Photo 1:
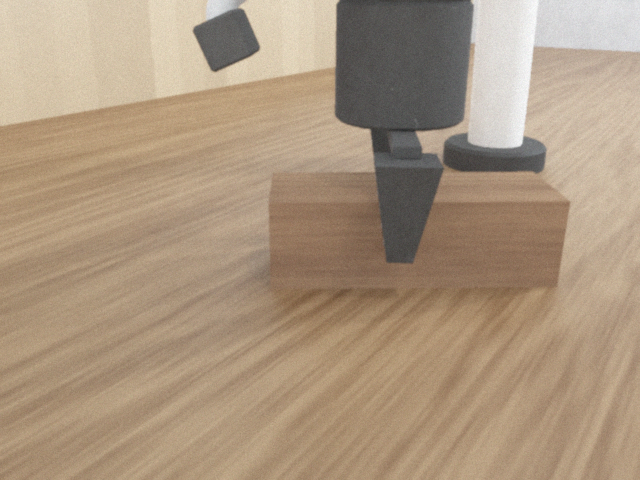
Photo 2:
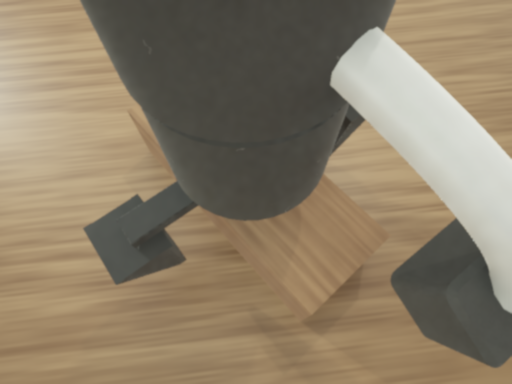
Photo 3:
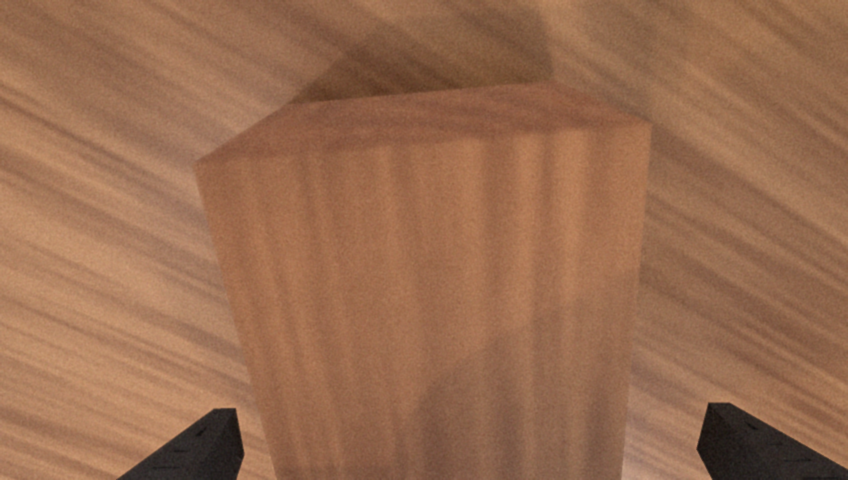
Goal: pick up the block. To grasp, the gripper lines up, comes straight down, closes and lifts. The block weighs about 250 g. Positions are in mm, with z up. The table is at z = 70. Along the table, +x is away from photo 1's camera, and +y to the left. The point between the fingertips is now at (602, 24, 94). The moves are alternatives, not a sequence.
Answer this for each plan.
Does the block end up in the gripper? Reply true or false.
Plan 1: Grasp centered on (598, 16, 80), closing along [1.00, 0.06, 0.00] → true
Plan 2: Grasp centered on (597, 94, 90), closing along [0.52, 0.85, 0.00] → false
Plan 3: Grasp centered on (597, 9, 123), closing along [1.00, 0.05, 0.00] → false
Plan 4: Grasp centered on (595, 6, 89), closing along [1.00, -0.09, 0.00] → true
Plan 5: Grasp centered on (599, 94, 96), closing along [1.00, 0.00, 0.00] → true
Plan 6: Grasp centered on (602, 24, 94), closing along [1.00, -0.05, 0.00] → true
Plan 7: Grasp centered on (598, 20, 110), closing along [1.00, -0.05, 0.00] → true
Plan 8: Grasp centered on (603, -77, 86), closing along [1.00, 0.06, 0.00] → false
